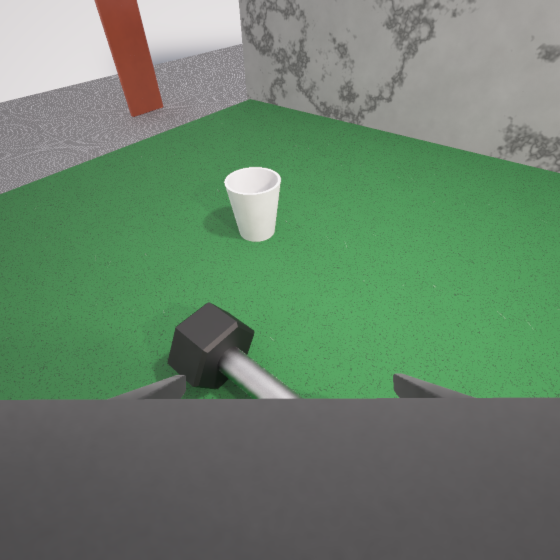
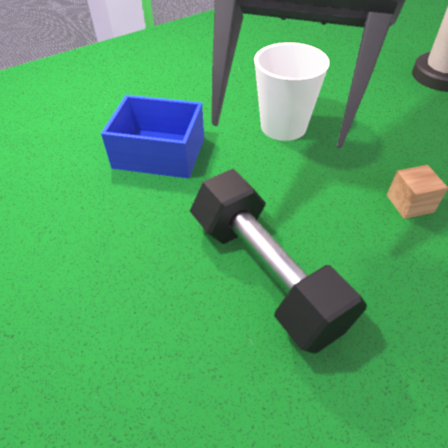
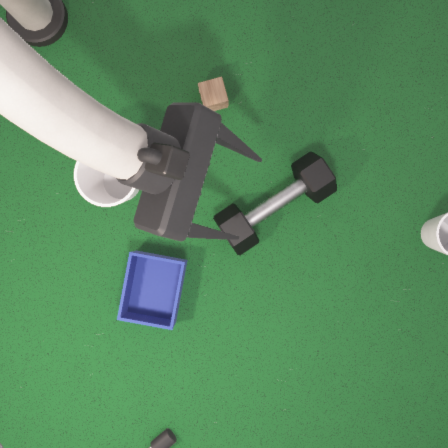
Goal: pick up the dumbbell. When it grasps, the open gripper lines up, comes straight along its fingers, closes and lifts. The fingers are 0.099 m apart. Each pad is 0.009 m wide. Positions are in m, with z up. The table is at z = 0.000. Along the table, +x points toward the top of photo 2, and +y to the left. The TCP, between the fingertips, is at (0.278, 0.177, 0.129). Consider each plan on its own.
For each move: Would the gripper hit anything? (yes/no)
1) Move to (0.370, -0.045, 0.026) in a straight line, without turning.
no
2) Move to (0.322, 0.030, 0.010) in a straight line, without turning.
yes
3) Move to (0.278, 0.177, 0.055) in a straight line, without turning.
yes
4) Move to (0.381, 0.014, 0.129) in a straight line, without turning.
no
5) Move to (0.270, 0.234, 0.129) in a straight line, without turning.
no
